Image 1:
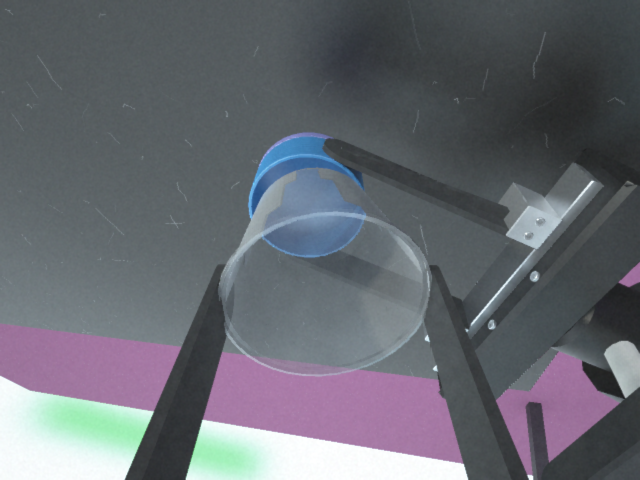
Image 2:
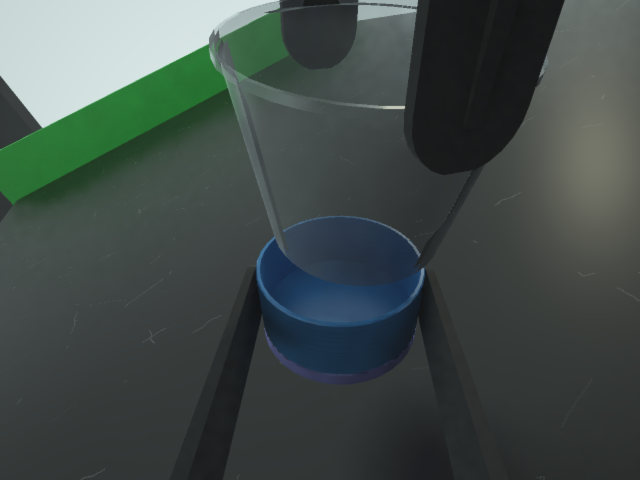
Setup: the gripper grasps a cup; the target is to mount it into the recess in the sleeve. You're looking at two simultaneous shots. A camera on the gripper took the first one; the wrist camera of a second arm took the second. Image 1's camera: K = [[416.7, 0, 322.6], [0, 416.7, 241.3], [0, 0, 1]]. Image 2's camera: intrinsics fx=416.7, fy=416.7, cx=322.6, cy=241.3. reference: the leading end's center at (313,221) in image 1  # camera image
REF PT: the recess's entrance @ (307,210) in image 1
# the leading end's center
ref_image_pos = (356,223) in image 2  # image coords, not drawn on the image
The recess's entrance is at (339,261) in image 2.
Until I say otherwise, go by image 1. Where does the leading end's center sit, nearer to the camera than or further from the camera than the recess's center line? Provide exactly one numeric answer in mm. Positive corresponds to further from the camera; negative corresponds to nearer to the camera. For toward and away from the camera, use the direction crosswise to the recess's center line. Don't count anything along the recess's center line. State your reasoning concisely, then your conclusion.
Image 1: leading end at (313,221), recess at (307,210)
Image 2: leading end at (356,223), recess at (339,261)
Let g be the gap along the axis, d the offset away from image 1's camera, and s the offset to the right in image 1
s ≈ 3.2 mm
In image 1 it looks 4.7 mm out along the axis: 0.5 g + 0.87 d - 0.01 s = 4.7
In image 2 it looks 11.7 mm out along the axis: 0.76 g - 0.19 d - 0.62 s = 11.7
Solving: g = 16.9 mm, d = -4.3 mm
Answer: -4.3

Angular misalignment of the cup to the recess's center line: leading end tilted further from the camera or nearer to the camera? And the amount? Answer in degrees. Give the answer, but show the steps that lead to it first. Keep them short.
Leading end at (313,221)
50 mm back along its center line: (325,298)
If it were straight, that would be at (309,299)
The difference has a component of 1.5 px nearer to the camera
At about 2.26 px/mm, that's 1.5 / 2.26 = 0.7 mm
Its rear end leans asin(0.7 / 50) = 1° that way, so its leading end points further from the camera
Answer: 1° further

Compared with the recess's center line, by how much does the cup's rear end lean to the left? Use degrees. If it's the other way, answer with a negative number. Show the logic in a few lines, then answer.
Leading end at (313,221)
50 mm back along its center line: (325,298)
If it were straight, that would be at (309,299)
The difference has a component of 16.1 px to the right
At about 3.0 px/mm, that's 16.1 / 3.0 = 5.4 mm
Its rear end leans asin(5.4 / 50) = 6° that way, so its leading end points to the left
Answer: -6
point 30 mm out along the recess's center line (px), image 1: (304,246)
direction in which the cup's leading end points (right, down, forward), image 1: [-0.10, -0.55, 0.83]
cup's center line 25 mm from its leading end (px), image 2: (363,151)
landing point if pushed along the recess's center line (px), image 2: (354,265)
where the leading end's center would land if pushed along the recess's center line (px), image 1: (315,202)
